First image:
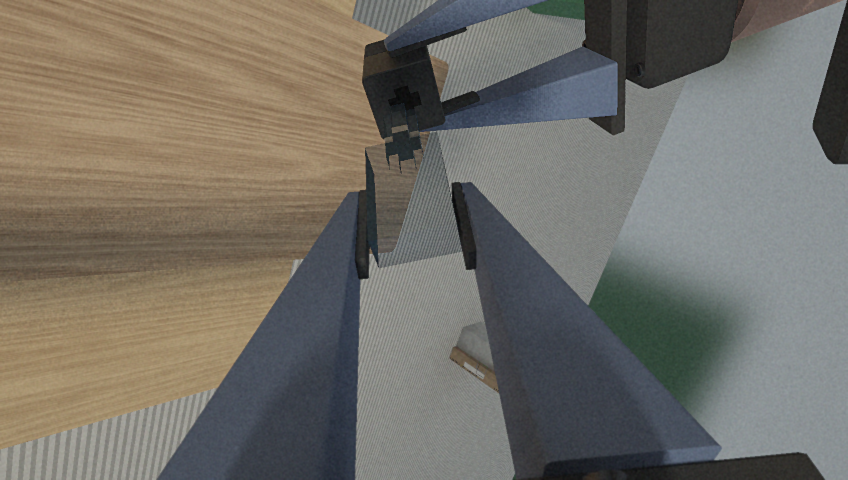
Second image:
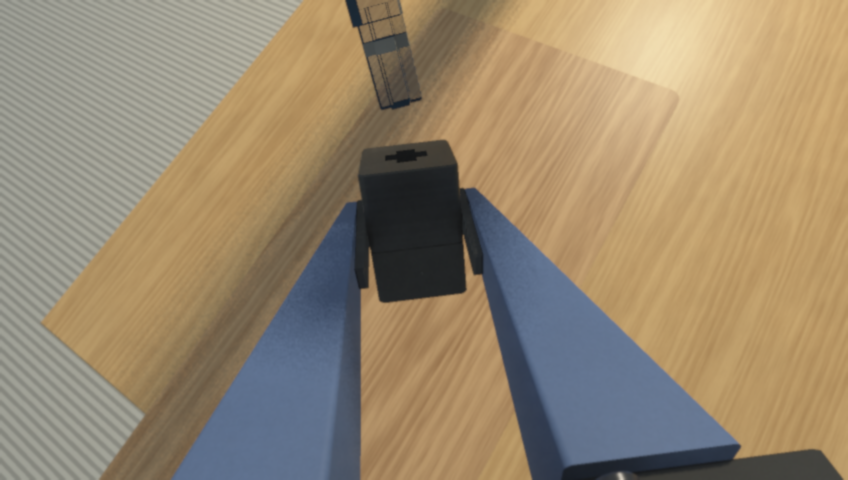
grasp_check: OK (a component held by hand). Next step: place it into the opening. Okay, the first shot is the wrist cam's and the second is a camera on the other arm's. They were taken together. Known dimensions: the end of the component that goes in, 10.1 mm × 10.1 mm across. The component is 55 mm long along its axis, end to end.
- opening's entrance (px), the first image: (405, 102)
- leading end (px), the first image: (400, 118)
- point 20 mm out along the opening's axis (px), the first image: (407, 128)
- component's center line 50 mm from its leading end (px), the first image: (414, 232)
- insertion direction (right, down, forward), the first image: [-0.07, -0.63, 0.77]
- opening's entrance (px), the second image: (406, 155)
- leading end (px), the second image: (401, 103)
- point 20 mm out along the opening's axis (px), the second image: (395, 70)
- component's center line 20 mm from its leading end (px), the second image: (378, 13)
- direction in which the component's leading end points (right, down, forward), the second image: [0.24, 0.86, 0.45]
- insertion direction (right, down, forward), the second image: [0.10, 0.89, 0.45]
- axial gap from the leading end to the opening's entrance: 12.2 mm
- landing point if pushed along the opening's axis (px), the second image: (407, 153)
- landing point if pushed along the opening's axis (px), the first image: (399, 102)
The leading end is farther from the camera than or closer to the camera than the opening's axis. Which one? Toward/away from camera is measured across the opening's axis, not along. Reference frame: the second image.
farther
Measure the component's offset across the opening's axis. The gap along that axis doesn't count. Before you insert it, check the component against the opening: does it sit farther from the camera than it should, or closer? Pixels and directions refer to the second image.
Farther
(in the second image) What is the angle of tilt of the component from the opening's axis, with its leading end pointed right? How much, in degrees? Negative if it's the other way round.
8
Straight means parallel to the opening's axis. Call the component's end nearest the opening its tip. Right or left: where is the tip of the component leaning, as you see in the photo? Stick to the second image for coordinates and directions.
right
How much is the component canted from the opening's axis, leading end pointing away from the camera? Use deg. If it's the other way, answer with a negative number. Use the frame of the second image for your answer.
0
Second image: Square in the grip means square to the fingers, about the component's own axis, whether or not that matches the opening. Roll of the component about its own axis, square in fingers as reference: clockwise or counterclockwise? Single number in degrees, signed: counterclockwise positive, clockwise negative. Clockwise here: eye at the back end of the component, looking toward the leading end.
8
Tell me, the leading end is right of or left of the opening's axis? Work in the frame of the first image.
left
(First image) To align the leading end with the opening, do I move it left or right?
right
